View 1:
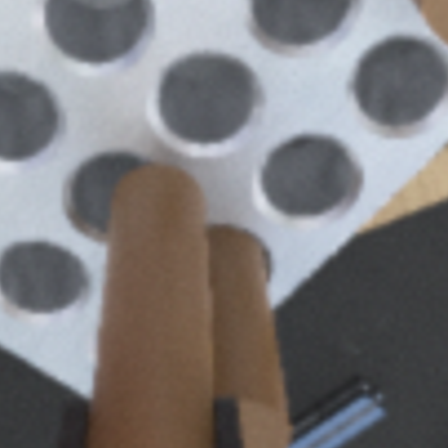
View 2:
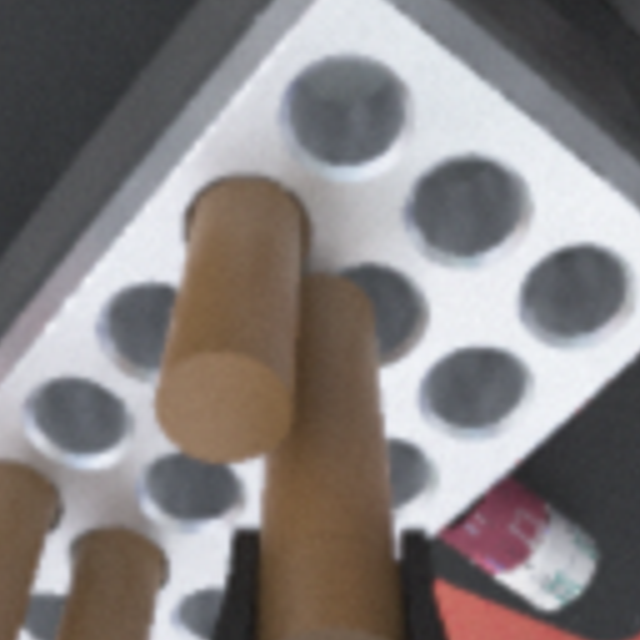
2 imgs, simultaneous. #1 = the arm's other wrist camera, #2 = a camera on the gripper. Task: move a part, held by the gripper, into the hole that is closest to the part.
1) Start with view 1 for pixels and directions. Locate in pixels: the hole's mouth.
(117, 199)
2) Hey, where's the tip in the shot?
(158, 205)
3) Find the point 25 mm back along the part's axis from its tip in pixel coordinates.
(156, 271)
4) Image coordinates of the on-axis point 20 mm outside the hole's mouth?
(115, 250)
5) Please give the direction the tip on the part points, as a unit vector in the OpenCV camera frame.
[0.02, -0.44, 0.90]
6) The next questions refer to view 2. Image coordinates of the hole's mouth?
(366, 317)
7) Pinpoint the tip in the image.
(321, 319)
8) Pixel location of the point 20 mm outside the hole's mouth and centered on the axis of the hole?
(369, 376)
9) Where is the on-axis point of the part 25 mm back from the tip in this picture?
(323, 394)
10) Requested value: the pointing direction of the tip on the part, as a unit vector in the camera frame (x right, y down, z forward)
[-0.02, -0.44, 0.90]
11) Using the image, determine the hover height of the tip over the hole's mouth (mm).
1.4
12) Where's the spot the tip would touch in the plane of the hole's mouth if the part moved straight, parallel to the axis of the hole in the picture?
(321, 315)
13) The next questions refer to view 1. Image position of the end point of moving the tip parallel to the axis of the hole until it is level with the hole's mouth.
(158, 201)
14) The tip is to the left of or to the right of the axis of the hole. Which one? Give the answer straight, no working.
Right
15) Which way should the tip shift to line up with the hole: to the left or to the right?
Left
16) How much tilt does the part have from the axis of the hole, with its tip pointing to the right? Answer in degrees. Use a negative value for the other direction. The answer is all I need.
+1
